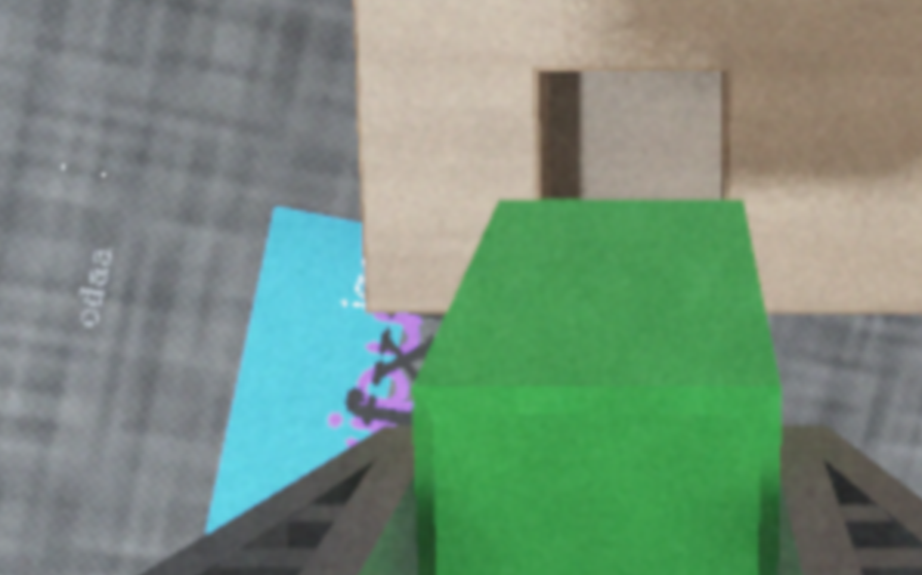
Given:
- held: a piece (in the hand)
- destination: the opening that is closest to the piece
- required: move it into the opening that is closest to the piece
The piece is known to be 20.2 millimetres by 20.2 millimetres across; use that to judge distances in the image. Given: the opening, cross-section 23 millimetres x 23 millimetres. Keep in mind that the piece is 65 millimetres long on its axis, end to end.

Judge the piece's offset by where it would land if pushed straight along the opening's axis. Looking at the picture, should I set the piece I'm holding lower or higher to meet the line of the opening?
lower

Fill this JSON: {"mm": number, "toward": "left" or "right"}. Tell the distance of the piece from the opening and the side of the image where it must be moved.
{"mm": 0.8, "toward": "left"}

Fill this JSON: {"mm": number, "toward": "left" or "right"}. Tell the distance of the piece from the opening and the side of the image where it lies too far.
{"mm": 0.8, "toward": "right"}

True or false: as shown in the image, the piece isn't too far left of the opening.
True
